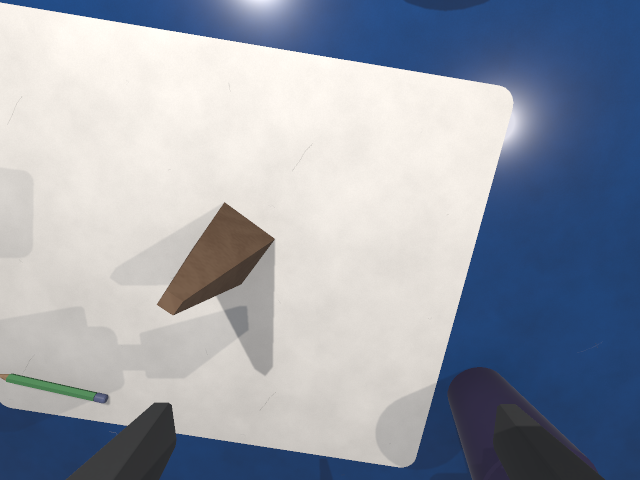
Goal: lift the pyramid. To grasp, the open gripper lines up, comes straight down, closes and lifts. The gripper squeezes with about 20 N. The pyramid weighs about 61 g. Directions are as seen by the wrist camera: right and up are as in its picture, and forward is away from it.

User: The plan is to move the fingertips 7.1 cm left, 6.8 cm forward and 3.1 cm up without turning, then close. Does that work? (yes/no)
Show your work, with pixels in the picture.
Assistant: Open fingertips: (90, 290) and (282, 289)
Their height above the table: 9.9 cm
Way in: clear.
The fingers overlap it by 1.1 cm from their tips.
Width at the pads: 1.8 cm
Once gripped, the pads press on it about 15° from head-on.
Weight: about 61 g
Center of mass: (219, 256), 0.1 cm horizontally from the middle of where it's gripped
The pads can hold that.
Answer: yes
